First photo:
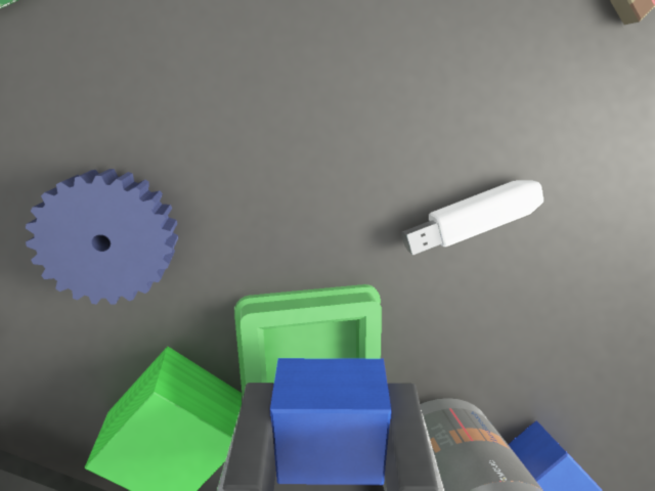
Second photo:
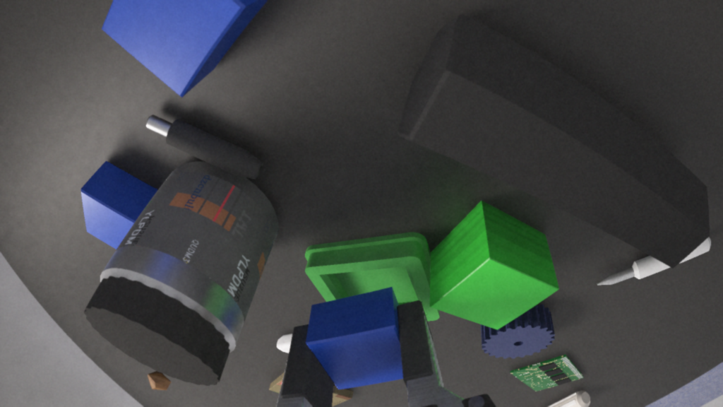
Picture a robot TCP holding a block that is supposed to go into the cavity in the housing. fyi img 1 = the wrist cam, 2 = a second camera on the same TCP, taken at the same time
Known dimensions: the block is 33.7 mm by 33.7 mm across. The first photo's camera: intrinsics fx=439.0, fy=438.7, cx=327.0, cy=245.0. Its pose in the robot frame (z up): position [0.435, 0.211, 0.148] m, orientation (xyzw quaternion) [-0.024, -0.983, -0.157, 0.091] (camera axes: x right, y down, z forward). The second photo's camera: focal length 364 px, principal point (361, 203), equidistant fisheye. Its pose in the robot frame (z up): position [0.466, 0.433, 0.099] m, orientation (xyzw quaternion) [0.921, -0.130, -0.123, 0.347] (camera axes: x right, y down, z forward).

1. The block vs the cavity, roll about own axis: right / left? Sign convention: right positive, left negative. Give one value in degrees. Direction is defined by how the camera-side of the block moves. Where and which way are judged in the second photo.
0

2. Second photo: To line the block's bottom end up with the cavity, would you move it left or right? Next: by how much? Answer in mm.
right, 4 mm

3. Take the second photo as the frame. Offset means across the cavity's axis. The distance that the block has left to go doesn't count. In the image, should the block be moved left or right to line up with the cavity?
Right

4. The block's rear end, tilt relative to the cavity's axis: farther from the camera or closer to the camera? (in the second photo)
closer

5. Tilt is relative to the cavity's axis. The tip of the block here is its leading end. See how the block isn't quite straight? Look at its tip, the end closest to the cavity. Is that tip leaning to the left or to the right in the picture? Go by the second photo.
Left
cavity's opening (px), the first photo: (314, 369)
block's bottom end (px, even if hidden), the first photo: (330, 394)
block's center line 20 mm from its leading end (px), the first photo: (330, 446)
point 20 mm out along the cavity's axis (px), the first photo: (324, 404)
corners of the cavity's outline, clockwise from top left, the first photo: (263, 332), (360, 321), (360, 402), (269, 415)
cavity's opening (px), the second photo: (375, 296)
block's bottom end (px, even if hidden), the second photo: (363, 322)
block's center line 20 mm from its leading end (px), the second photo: (363, 359)
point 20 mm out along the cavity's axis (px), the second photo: (370, 336)
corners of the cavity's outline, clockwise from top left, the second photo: (325, 277), (404, 269), (422, 313), (352, 318)
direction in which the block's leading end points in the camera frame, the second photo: [0.01, -0.48, 0.88]
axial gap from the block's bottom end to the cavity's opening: 14 mm
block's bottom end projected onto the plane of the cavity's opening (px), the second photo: (368, 295)
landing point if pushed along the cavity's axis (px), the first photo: (323, 371)

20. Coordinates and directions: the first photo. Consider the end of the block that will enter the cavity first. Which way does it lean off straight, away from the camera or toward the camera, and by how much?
Toward the camera, 8°
